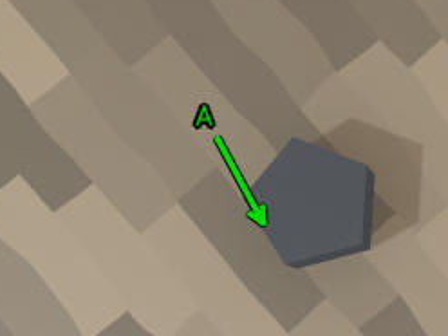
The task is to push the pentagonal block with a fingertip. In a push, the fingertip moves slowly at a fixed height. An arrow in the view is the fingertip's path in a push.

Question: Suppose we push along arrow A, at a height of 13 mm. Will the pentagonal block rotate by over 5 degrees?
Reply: Yes.
